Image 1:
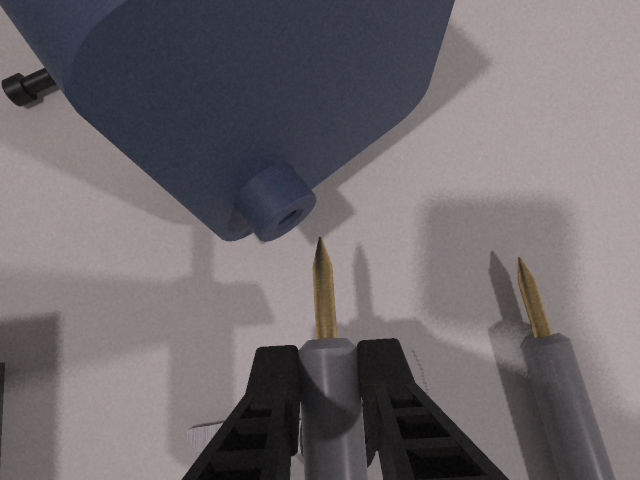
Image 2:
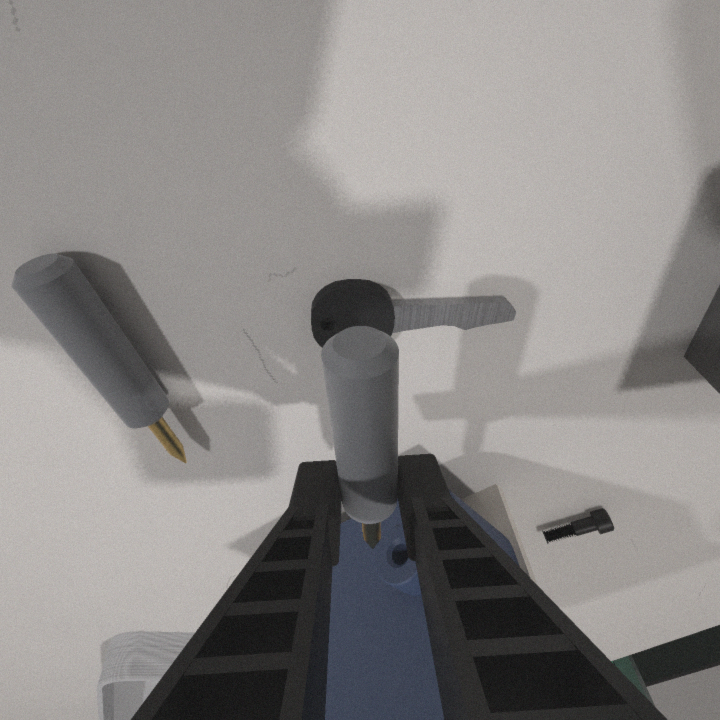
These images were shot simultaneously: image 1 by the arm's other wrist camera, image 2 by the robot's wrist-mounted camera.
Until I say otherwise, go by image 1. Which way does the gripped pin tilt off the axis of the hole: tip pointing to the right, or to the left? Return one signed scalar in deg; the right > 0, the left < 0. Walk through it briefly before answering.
Tip at (320, 237)
30 mm back along its center line: (329, 378)
If it were straight, that would be at (409, 347)
The difference has a component of 81.4 px to the left
At about 4.85 px/mm, that's 81.4 / 4.85 = 16.8 mm
Its tail end leans asin(16.8 / 30) = 34° that way, so its tip points to the right
Answer: 34
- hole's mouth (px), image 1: (289, 219)
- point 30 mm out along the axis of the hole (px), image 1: (374, 327)
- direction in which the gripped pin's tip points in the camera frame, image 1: [-0.06, -0.97, 0.24]
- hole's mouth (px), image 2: (398, 552)
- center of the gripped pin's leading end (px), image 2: (372, 547)
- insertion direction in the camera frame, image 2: [0.60, 0.57, 0.56]
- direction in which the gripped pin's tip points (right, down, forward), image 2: [0.05, 0.74, 0.67]
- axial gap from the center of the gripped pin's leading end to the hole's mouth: 7.5 mm
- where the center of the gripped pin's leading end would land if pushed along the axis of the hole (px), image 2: (389, 557)
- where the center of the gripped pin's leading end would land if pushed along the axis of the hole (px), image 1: (299, 211)
